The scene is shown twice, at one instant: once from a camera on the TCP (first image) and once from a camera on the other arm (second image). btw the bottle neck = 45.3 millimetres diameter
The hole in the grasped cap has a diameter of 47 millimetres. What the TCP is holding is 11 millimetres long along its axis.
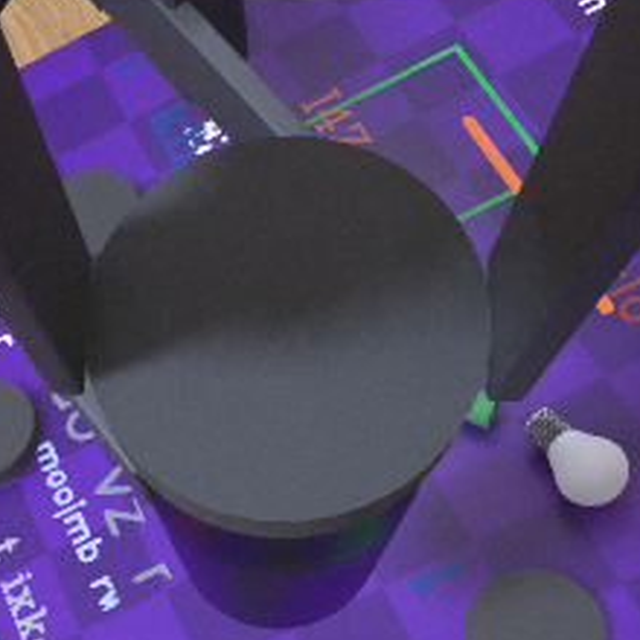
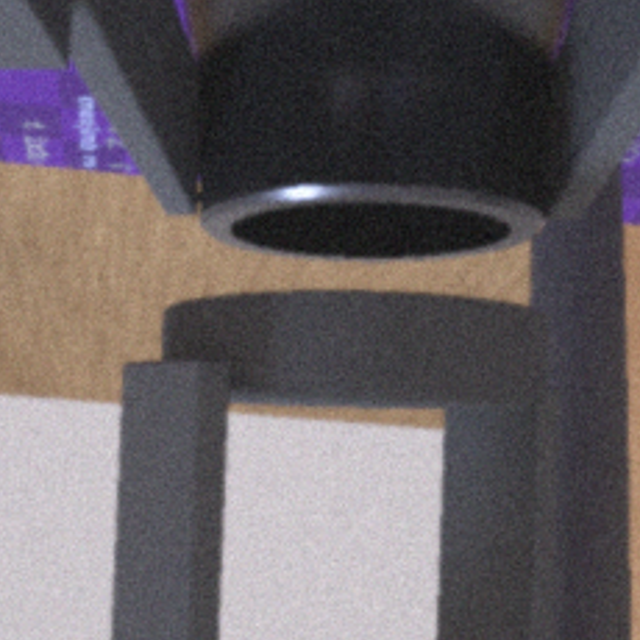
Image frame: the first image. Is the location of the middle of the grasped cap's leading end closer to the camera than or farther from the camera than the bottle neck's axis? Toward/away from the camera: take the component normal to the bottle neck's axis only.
Closer
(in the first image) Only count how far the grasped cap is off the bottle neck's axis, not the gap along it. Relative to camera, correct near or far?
Far
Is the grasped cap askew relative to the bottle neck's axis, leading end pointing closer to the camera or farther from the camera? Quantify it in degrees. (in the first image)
0 degrees
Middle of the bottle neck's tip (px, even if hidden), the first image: (282, 359)
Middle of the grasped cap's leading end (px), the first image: (283, 353)
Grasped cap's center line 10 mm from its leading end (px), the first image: (283, 326)
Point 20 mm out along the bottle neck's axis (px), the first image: (284, 306)
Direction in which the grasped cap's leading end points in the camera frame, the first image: [0.10, 0.17, 0.98]
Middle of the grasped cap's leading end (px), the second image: (351, 317)
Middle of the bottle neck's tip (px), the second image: (368, 233)
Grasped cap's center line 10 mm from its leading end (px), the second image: (350, 391)
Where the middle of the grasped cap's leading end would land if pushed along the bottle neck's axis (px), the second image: (353, 237)
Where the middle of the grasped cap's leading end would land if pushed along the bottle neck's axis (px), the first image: (282, 379)
